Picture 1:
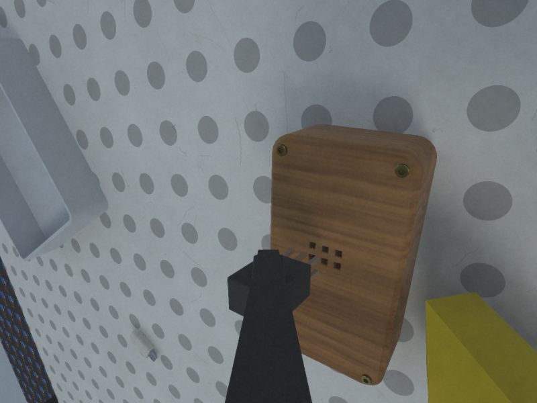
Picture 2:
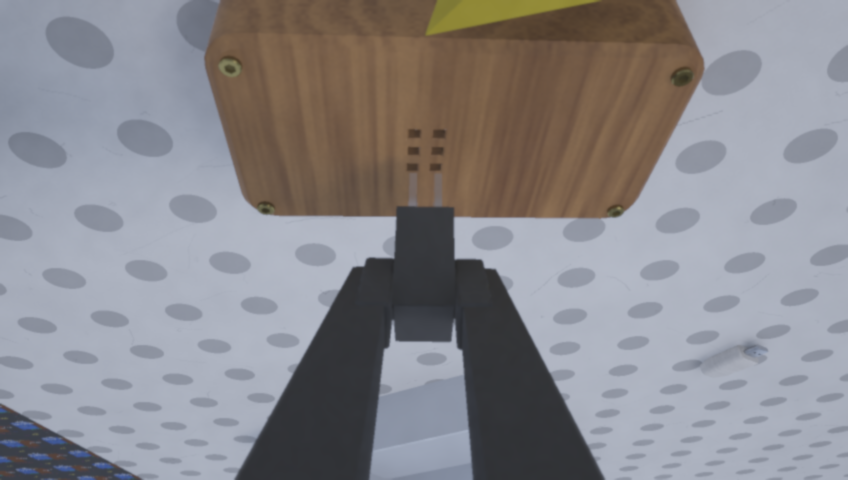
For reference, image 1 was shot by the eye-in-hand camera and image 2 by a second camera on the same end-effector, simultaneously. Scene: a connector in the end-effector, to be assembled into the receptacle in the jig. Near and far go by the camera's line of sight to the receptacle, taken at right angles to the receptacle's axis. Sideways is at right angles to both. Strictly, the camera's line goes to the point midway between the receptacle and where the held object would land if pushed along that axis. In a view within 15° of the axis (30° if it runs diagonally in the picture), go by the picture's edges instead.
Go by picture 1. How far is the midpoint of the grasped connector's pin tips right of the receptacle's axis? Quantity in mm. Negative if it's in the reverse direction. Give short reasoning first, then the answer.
Tip at (304, 260), receptacle at (324, 255)
Gap along the axis ≈ 6.9 mm
Pushed straight in, it lands at (313, 252)
Its miss has a component of 10.4 px left
Scale that way ≈ 2.78 px/mm
Offset = 10.4 / 2.78 = 3.7 mm
Answer: -3.7

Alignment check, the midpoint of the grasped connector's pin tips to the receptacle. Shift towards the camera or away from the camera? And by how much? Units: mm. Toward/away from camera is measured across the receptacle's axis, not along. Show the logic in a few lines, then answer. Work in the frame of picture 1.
Picture 1: tip at (304, 260), receptacle at (324, 255)
Picture 2: tip at (425, 190), receptacle at (425, 152)
Let g be the gap along the axis, d the offset away from picture 1's camera, and s the offset to the right in picture 1
s ≈ -3.7 mm
In picture 1 it looks 6.1 mm out along the axis: 0.61 g + 0.8 d + 0.02 s = 6.1
In picture 2 it looks -0.3 mm across the axis (right is positive): 0.79 d + 0.62 s = -0.3
Solving: g = 6.8 mm, d = 2.5 mm
Answer: 2.5 mm towards

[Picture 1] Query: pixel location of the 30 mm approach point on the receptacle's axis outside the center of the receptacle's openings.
(282, 300)

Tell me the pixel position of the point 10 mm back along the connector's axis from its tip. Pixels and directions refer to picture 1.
(289, 272)

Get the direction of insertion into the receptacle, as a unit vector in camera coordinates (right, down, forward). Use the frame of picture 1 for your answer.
[0.54, -0.32, 0.78]

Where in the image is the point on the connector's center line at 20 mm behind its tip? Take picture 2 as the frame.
(424, 272)

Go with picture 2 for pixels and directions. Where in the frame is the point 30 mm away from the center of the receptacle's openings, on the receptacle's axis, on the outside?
(430, 270)

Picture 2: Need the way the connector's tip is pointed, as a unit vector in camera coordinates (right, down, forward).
[0.01, -0.84, 0.54]

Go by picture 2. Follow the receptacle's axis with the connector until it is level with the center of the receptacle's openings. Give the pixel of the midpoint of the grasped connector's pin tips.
(424, 166)
